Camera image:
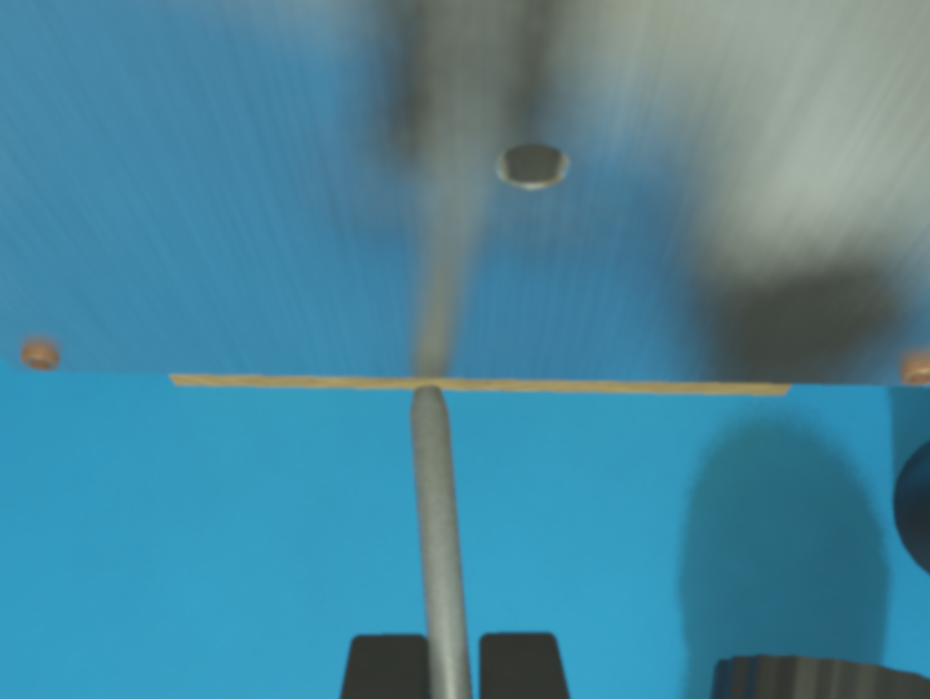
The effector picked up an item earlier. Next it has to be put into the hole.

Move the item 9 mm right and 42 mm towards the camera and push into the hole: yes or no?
No. Swing the item's rear end 6° left, pivoting on its tip. Then make that move, and guide it straight in.

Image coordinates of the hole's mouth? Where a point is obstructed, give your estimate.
[532, 167]

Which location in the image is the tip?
[427, 390]

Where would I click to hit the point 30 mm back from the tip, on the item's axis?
[447, 646]

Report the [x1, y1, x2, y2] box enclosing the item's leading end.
[413, 385, 440, 396]

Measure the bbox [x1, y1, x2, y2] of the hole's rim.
[499, 146, 566, 186]
